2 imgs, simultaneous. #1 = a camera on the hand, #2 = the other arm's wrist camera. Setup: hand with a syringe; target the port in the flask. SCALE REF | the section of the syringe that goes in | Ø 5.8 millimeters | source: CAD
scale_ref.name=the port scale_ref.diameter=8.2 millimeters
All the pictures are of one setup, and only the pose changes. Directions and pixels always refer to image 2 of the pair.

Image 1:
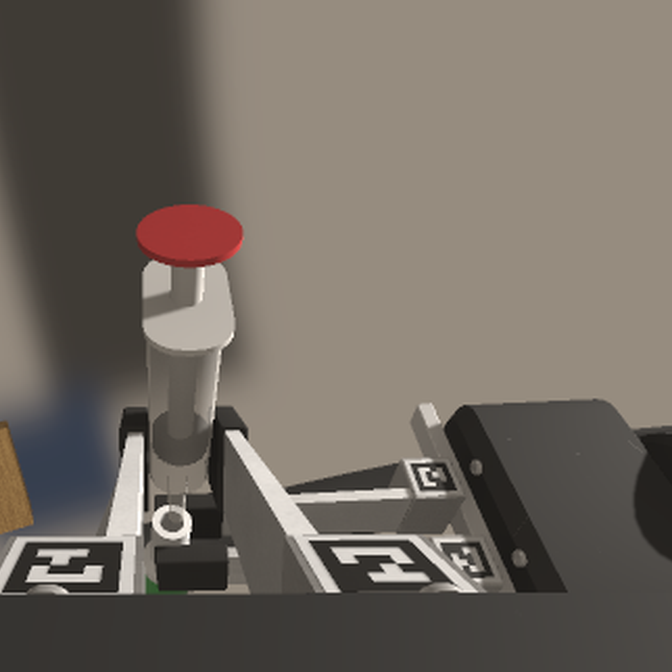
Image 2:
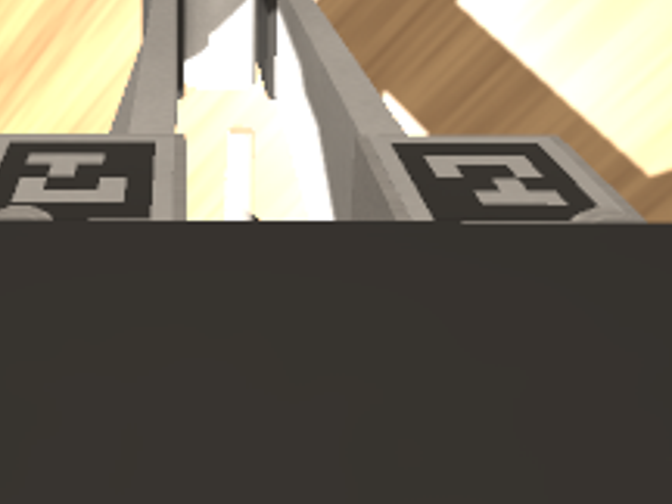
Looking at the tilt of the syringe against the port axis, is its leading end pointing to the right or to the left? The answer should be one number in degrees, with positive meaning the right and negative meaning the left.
1
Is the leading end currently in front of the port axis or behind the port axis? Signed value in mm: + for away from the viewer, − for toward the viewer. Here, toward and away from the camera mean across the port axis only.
-0.4

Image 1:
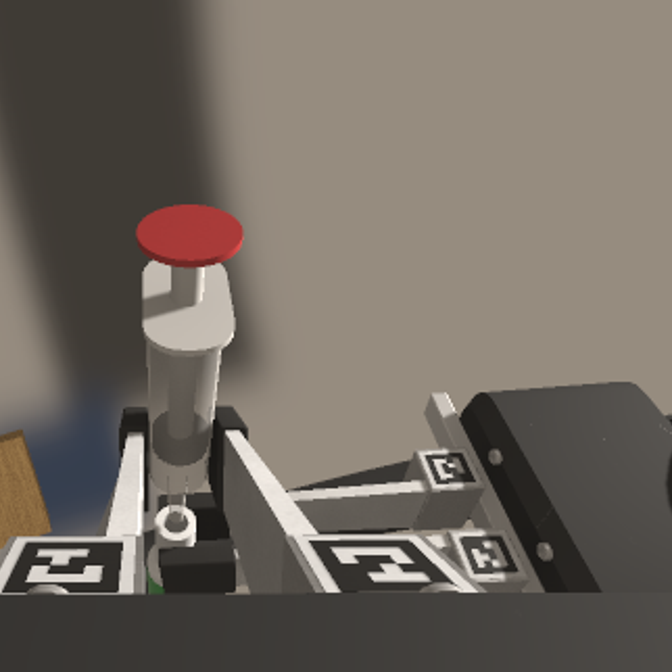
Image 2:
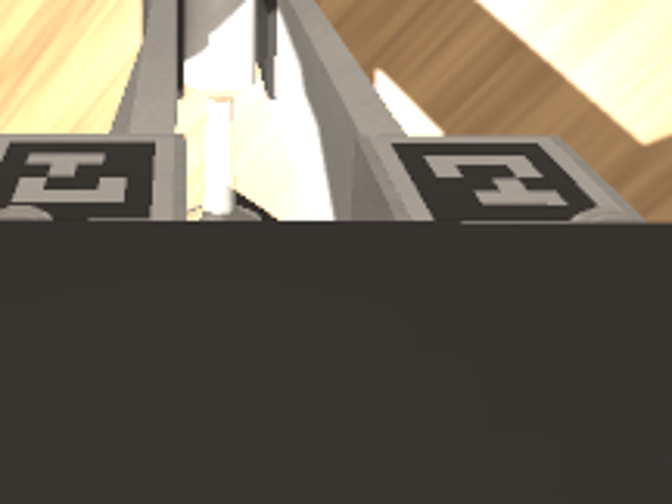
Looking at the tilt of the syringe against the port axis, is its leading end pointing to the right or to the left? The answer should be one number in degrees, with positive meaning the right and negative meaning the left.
0
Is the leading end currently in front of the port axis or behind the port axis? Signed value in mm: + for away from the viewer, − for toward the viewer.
0.0

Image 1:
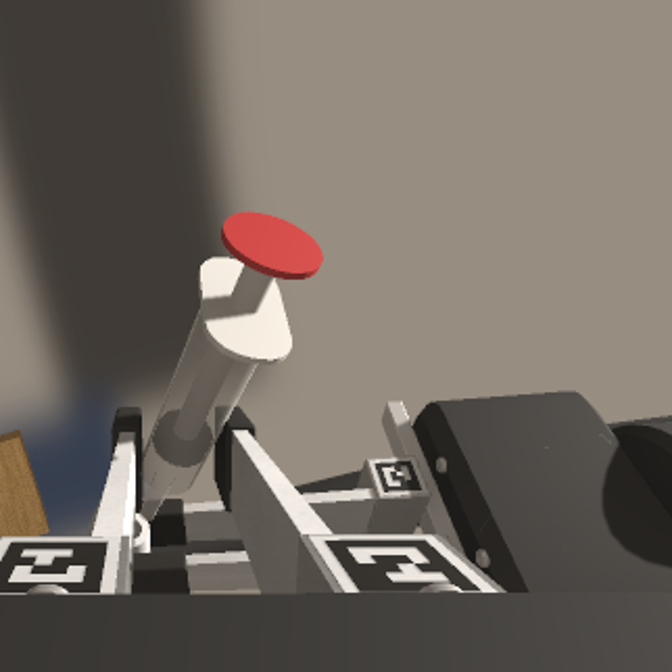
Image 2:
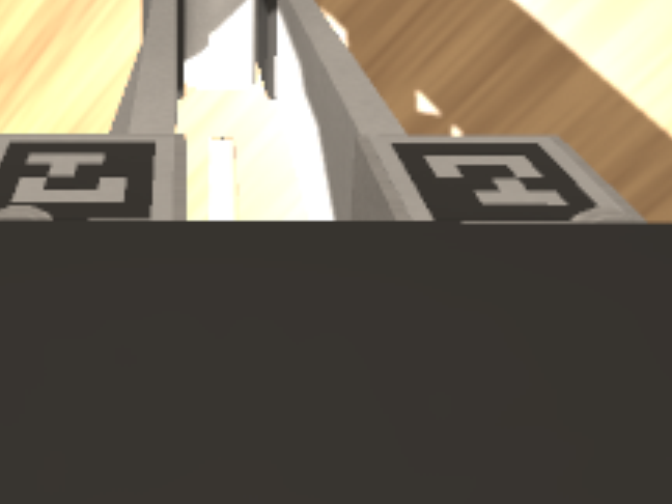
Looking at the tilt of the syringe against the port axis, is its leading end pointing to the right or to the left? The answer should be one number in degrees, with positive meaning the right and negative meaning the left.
-1
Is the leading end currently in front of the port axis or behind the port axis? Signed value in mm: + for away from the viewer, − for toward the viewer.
-5.8

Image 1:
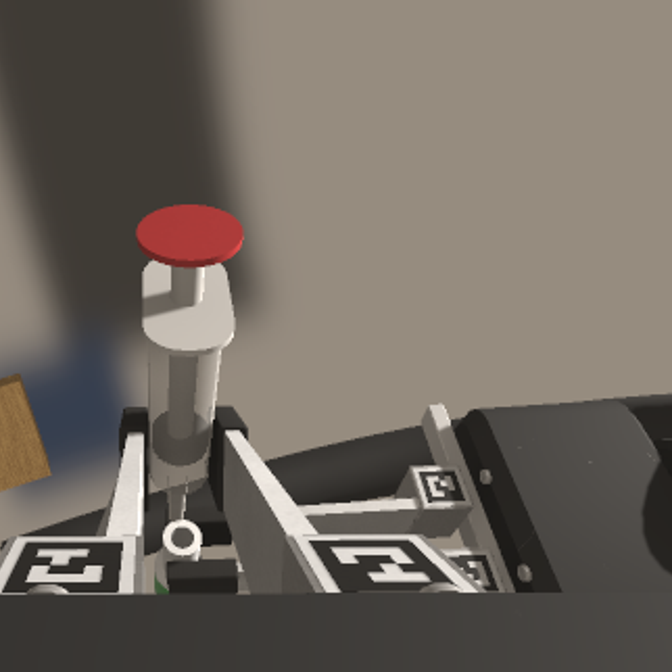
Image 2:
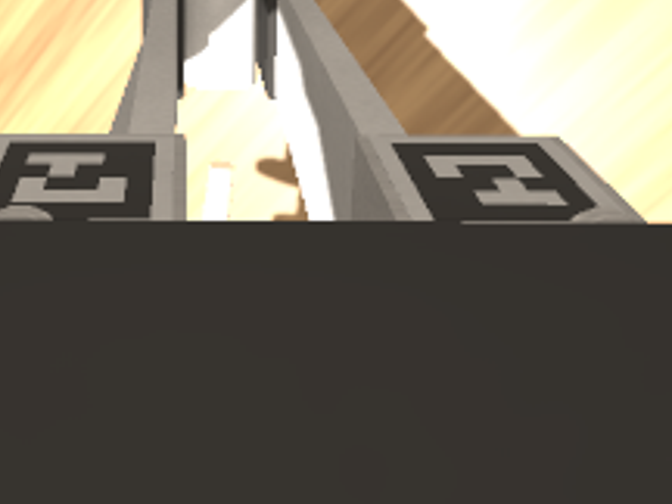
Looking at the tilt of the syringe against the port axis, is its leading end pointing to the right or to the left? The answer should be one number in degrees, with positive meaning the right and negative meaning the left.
6
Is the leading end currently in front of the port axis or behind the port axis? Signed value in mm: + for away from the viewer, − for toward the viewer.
2.8

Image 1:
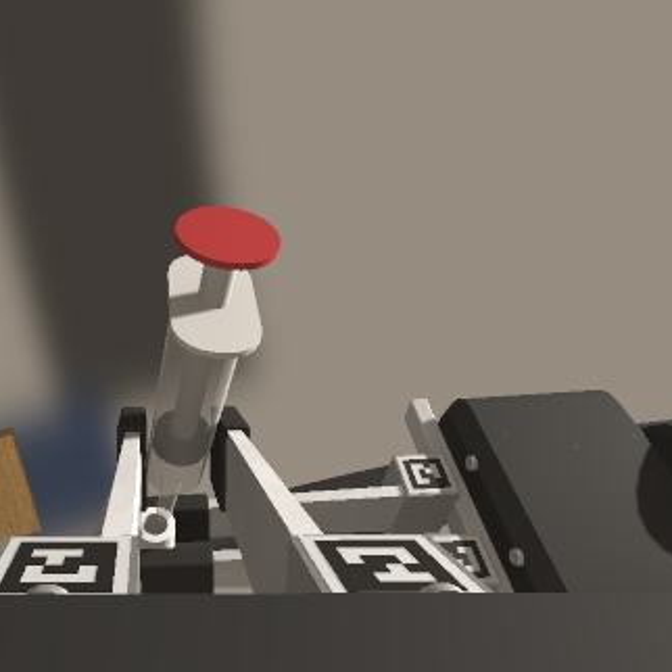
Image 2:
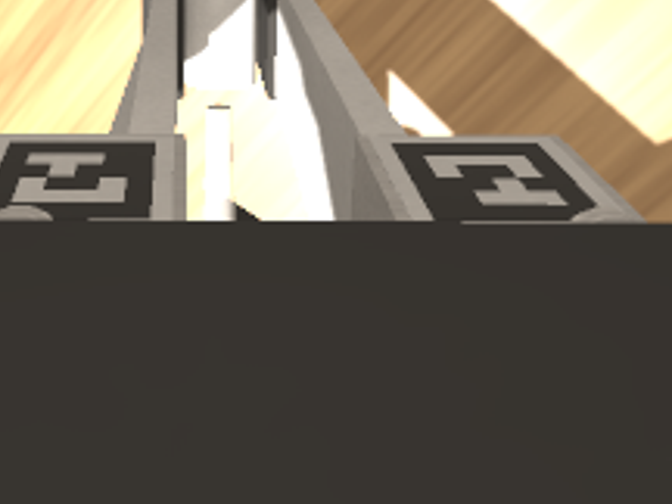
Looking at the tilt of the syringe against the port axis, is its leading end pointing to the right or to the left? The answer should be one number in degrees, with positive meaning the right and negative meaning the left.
-1
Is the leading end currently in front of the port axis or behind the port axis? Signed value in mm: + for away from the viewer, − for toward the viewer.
-2.5
